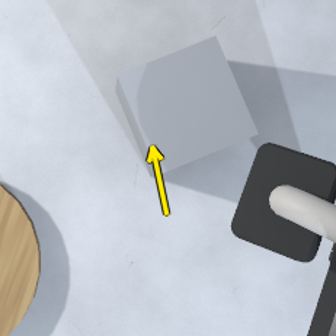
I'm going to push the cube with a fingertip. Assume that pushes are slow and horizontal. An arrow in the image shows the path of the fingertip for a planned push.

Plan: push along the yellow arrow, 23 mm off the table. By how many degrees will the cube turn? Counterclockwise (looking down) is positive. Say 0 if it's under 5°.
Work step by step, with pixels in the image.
The push goes from [166, 213] to [152, 148].
In the image, it goes mostly up.
The center of mass is at [181, 110].
The push's line passes left of the center of mass.
Pushing up, left of the center of mass, turns it clockwise.
Answer: -31
